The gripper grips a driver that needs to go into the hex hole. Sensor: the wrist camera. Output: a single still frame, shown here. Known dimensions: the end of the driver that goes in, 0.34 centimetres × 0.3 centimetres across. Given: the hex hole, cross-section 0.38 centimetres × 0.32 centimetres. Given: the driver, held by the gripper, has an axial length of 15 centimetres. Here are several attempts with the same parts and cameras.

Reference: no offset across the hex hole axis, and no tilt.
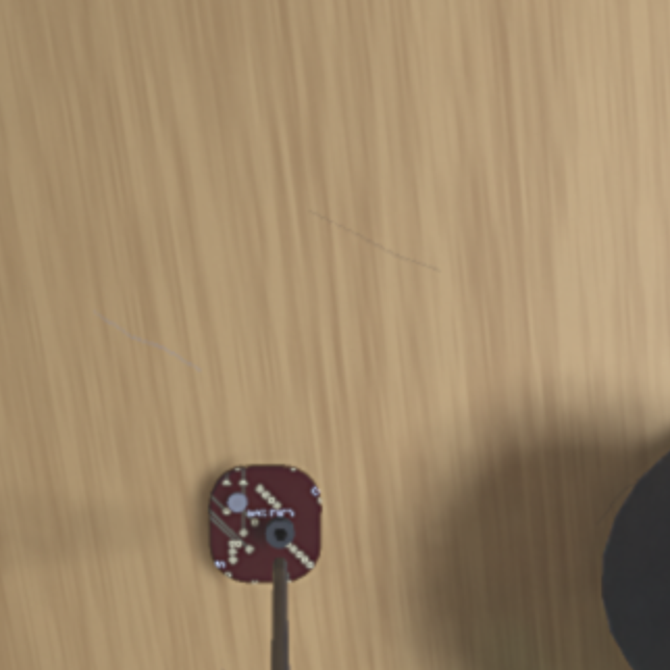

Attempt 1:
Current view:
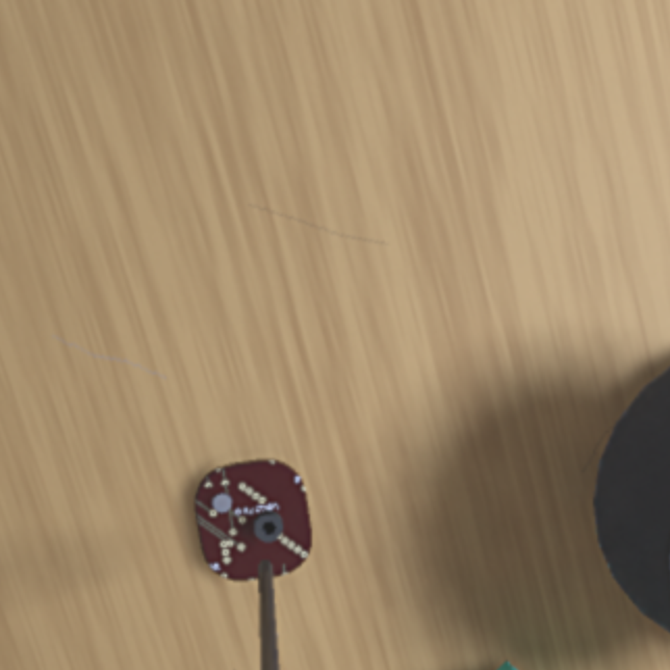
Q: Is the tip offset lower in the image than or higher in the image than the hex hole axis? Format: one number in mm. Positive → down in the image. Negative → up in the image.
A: +2.2
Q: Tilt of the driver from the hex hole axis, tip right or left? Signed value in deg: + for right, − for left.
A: -1
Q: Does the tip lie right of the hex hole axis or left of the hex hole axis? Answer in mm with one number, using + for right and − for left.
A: -0.8
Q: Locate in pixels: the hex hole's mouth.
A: [268, 528]
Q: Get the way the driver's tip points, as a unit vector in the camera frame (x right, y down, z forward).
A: [0.00, -0.21, 0.98]
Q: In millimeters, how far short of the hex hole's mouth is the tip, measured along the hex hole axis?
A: Unclear when looking along the axis: probably 4 to 34 mm. A look from the side would help.

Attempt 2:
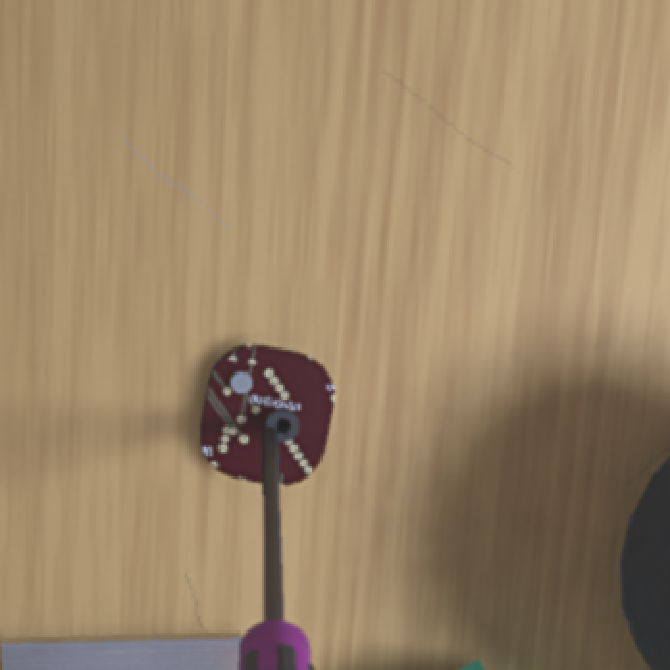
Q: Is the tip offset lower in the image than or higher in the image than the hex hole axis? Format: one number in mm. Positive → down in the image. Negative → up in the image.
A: +1.1
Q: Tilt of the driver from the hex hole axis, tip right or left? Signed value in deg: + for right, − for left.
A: 0
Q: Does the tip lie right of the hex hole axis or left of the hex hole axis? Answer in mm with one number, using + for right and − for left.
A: -3.0
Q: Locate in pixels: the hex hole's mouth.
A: [282, 426]
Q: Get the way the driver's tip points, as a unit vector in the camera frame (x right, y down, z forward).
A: [0.01, -0.45, 0.89]
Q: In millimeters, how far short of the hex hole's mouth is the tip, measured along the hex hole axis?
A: Unclear when looking along the axis: probably 0 to 8 mm. A look from the side would help.

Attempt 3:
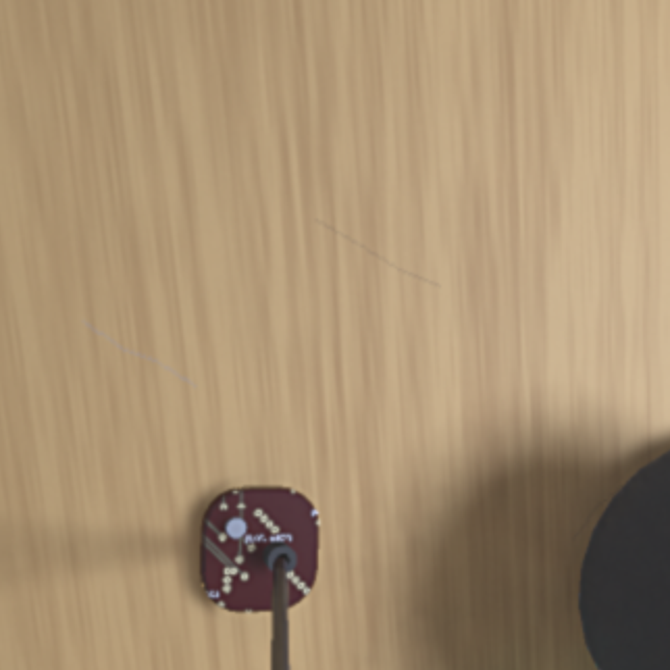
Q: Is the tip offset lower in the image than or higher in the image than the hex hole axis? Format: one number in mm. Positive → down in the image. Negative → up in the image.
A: -2.1
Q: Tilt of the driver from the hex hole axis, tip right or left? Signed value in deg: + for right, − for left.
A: +15
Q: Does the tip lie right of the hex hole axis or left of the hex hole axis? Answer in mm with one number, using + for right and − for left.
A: -2.9
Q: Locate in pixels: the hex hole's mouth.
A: [282, 560]
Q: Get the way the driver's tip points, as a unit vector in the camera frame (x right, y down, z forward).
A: [0.03, -0.22, 0.98]
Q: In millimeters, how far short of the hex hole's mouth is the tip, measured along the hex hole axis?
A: 8.6 mm

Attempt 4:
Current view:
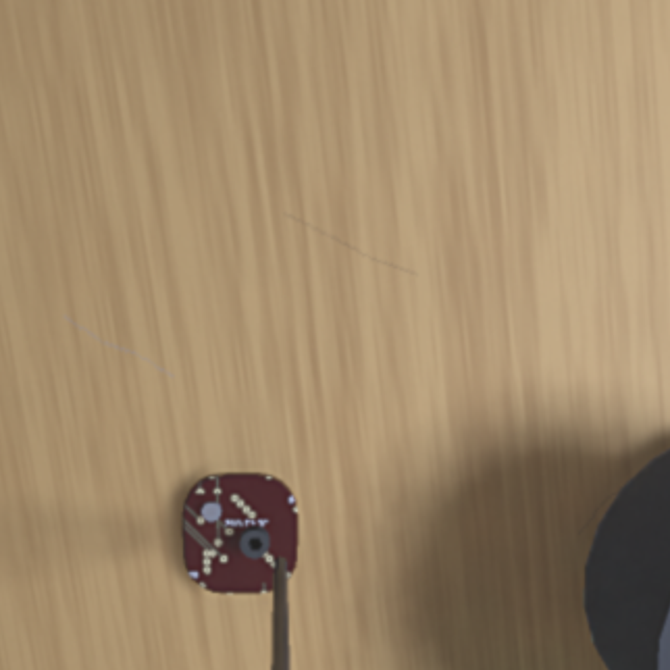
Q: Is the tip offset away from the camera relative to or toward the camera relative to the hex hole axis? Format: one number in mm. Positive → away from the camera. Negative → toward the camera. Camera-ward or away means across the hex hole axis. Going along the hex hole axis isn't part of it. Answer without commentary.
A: -1.0
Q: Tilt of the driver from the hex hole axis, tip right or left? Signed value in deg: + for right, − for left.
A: 0
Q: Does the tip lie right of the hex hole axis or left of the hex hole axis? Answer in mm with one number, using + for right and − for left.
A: +6.3
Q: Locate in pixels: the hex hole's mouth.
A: [254, 544]
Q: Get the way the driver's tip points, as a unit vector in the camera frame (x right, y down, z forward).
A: [0.03, -0.22, 0.98]
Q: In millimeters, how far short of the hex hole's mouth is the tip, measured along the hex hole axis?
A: 18.7 mm

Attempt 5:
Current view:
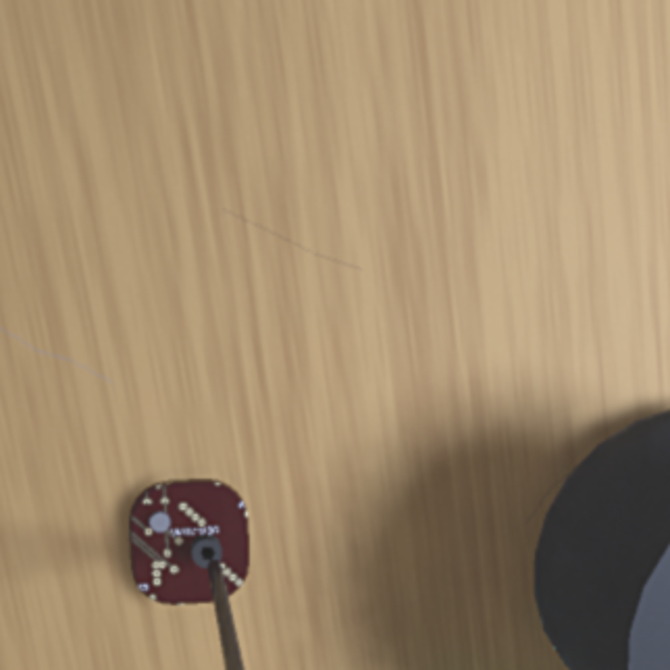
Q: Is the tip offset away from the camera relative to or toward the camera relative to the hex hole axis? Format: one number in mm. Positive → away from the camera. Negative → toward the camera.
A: -0.1
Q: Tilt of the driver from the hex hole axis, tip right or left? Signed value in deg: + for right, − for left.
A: +1
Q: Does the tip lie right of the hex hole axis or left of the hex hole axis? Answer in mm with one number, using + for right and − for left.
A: +1.0
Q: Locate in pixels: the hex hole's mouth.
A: [207, 553]
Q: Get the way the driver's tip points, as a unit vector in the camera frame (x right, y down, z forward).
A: [-0.08, -0.22, 0.97]
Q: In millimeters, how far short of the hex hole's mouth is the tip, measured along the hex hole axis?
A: 10.1 mm
